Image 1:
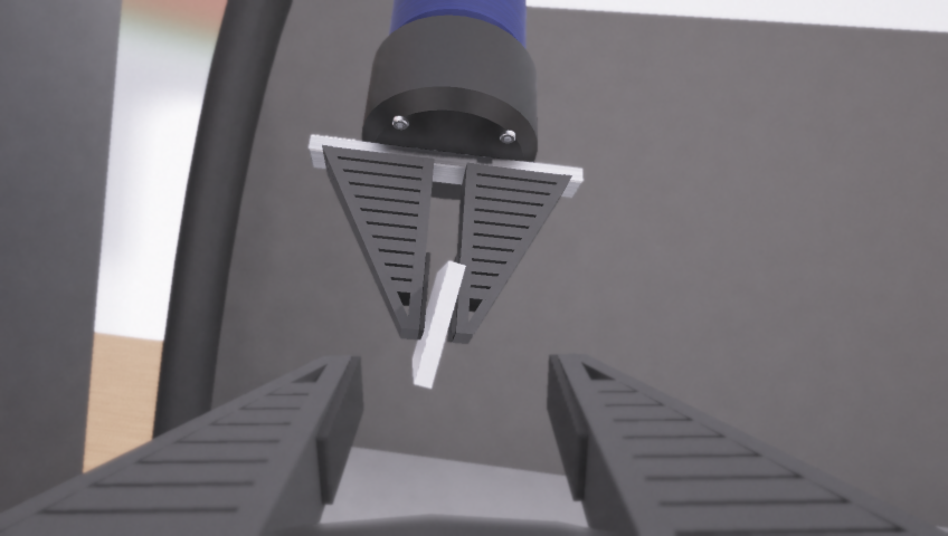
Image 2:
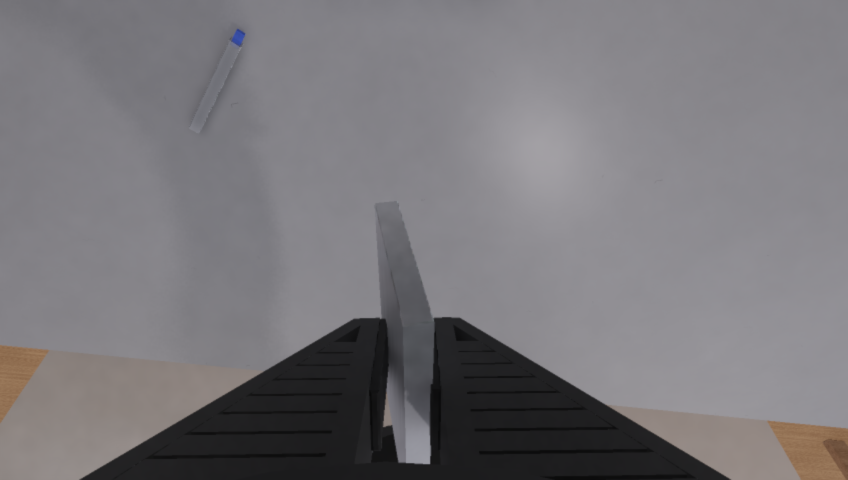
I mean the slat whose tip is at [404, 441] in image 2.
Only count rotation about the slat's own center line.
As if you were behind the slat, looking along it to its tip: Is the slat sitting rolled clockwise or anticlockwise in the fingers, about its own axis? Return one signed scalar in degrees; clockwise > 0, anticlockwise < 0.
-10.5
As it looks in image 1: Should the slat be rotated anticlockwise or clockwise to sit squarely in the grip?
Anticlockwise
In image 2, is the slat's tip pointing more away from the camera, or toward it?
Away
